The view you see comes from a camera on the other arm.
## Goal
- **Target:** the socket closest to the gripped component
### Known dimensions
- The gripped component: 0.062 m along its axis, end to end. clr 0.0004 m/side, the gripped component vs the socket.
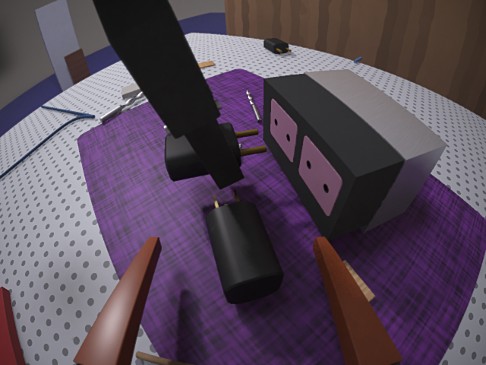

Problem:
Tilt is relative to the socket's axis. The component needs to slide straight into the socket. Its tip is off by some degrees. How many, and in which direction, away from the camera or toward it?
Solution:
4 degrees, toward the camera.
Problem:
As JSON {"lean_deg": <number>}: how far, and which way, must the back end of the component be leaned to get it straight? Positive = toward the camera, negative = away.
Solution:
{"lean_deg": 4}
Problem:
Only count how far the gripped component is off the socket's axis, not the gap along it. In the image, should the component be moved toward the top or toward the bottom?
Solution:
Top
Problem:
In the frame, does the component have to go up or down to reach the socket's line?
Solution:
It has to go up in the frame.
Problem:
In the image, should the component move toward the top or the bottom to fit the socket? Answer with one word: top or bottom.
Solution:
top
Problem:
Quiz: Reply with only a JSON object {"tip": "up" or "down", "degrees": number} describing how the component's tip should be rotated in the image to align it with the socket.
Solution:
{"tip": "up", "degrees": 3}
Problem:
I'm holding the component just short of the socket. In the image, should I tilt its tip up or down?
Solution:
Up
